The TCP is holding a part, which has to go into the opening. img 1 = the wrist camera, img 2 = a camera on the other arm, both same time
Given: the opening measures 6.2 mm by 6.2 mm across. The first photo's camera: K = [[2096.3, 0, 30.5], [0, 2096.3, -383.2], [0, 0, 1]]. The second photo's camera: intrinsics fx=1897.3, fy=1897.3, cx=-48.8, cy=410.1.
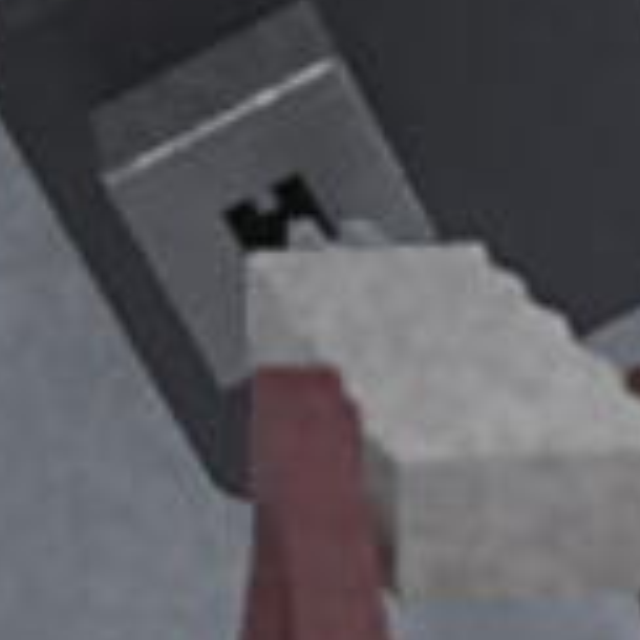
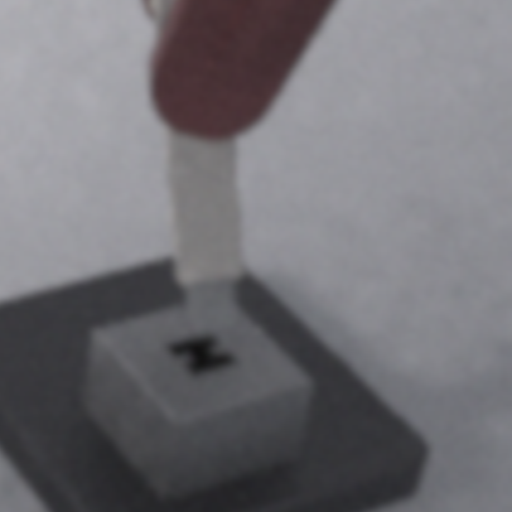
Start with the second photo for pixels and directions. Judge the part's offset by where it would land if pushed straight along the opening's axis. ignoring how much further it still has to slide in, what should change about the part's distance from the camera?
make it closer
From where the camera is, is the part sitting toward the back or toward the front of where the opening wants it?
back
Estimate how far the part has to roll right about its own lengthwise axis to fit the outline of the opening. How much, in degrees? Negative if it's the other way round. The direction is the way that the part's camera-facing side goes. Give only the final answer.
+28.4
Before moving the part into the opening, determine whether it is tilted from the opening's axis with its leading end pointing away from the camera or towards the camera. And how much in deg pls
Towards, 1.0°
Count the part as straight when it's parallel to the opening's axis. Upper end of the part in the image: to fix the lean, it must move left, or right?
right
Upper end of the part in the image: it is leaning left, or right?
left
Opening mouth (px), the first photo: (280, 228)
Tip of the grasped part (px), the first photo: (327, 258)
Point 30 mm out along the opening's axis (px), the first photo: (362, 469)
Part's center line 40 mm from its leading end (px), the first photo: (507, 480)
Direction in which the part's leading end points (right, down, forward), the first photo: [-0.09, 0.02, 1.00]
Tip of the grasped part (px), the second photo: (211, 321)
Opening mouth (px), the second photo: (202, 353)
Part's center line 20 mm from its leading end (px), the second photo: (200, 174)
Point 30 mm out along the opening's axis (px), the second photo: (240, 135)
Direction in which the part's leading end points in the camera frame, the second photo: [0.14, 0.80, 0.59]
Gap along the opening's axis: 2.7 mm
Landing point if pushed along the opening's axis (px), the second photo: (208, 339)
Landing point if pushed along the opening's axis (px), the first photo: (320, 240)
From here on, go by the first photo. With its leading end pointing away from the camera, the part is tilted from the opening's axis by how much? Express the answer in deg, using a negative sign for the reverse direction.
+9.6
